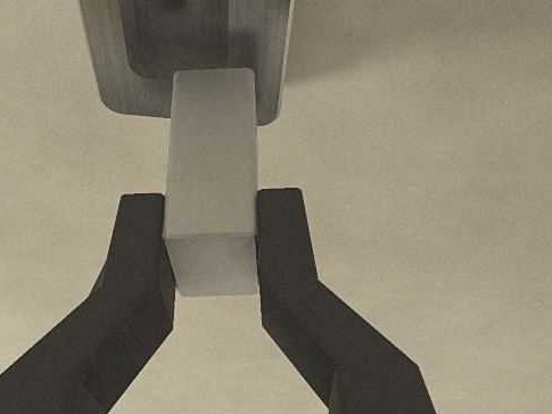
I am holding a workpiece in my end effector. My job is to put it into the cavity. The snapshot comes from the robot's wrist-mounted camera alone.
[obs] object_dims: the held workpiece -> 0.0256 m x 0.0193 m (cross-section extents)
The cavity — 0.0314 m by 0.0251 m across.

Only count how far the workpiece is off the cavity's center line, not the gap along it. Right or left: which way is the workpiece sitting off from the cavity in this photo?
right
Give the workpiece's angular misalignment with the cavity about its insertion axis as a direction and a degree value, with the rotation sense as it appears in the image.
anticlockwise 5 deg
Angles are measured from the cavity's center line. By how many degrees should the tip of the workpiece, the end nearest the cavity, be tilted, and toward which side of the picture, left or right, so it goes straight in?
5° to the right
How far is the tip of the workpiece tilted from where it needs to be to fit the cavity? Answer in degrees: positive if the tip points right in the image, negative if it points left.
-5°
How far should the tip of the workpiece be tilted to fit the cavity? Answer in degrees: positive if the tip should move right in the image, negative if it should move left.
+5°
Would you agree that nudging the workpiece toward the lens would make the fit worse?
No
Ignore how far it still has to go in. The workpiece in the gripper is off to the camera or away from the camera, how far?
Away from the camera, 14.7 mm.
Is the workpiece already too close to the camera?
No
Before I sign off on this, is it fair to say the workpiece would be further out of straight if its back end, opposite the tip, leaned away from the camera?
No
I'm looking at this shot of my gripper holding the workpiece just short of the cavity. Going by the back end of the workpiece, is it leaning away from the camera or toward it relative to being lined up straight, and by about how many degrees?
Toward the camera, 2°
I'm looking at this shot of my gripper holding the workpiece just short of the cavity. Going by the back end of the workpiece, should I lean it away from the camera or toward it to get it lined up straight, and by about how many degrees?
Away from the camera, 2°
